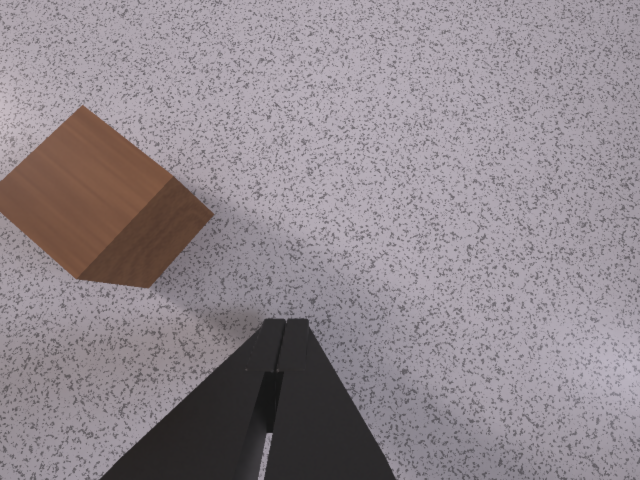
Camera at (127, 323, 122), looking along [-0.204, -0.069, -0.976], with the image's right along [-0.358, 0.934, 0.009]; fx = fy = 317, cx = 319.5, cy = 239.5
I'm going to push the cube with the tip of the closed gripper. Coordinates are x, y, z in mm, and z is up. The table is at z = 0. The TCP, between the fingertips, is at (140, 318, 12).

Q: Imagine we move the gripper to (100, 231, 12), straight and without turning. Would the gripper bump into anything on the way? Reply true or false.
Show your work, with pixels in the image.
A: Path of the gripper's tip: (286, 342) to (115, 152)
Height above the table: 12 mm to 12 mm
After 45 mm, a finger hits the cube at (178, 224).
Answer: true
